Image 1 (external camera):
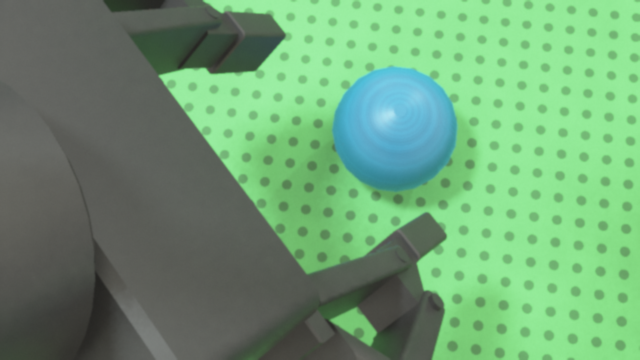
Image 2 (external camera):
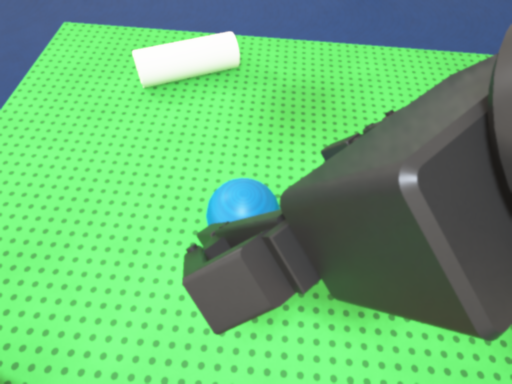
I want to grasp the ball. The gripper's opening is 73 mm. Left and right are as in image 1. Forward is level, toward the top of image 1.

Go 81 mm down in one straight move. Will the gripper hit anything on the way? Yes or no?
Yes
